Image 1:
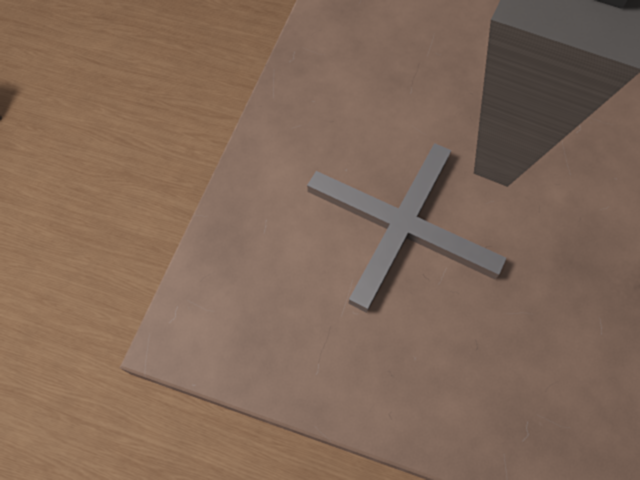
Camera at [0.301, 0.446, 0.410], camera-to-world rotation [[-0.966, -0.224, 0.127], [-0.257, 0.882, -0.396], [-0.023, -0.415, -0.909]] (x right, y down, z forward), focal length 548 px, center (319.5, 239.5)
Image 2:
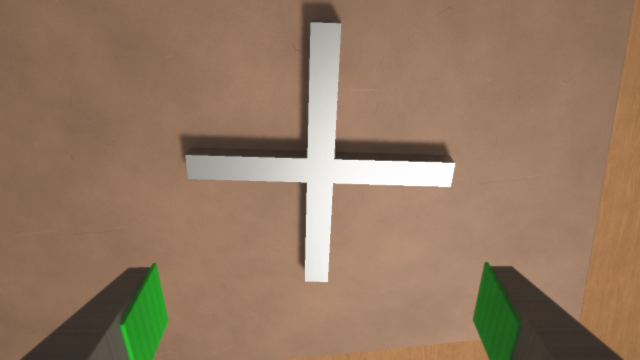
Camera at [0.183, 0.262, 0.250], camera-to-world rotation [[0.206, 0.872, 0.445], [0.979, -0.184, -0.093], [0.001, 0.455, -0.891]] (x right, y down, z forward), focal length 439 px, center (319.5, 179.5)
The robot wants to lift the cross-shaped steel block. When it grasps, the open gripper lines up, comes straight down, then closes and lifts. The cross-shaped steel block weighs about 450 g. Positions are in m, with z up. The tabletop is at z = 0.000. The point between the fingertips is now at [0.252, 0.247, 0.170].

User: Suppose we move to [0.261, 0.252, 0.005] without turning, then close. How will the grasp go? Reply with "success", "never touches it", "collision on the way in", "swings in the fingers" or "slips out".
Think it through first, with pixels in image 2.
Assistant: Open fingertips: [267, 108] and [395, 107]
Their height above the table: 0.005 m
Way in: clear.
The fingers overlap it by 0.006 m from their tips.
Width at the pads: 0.016 m
Once gripped, the pads press on it head-on.
Weight: about 450 g
Center of mass: [320, 167], 0.037 m horizontally from the middle of where it's gripped
The pads can hold that.
Answer: success
